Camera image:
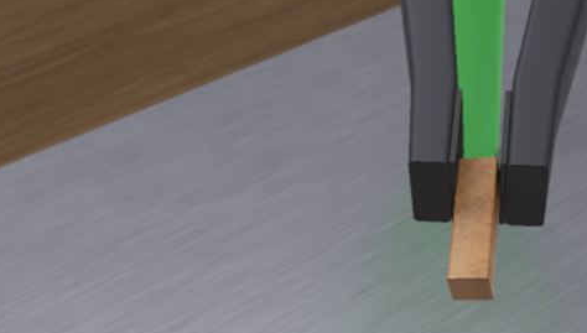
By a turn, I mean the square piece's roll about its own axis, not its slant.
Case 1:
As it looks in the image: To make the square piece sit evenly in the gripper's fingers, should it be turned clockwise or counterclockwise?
Clockwise
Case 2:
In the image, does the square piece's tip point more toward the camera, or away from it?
Toward
